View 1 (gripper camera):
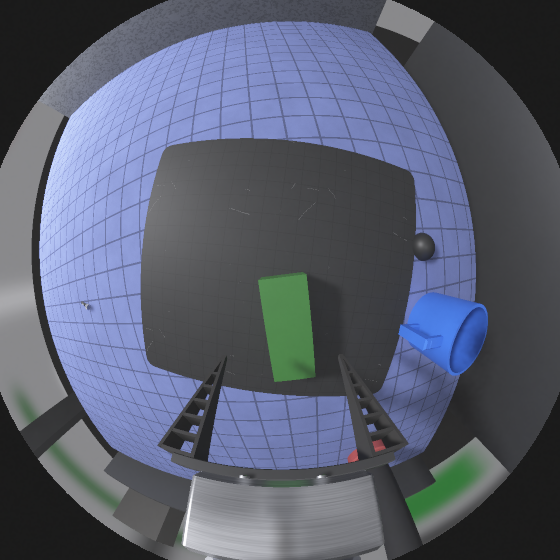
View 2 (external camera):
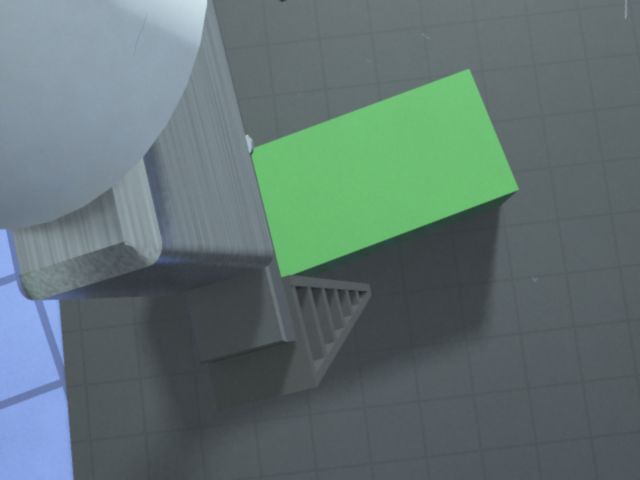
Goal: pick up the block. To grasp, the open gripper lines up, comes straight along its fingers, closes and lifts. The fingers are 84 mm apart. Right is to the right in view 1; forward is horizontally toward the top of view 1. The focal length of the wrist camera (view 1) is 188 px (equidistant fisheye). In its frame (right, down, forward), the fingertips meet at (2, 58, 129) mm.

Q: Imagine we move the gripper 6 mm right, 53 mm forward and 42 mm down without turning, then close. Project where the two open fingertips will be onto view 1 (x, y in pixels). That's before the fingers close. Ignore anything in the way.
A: (242, 281) and (335, 280)

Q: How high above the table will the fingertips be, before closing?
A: 29 mm

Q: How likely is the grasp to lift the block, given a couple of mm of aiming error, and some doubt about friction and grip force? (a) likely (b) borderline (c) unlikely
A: b
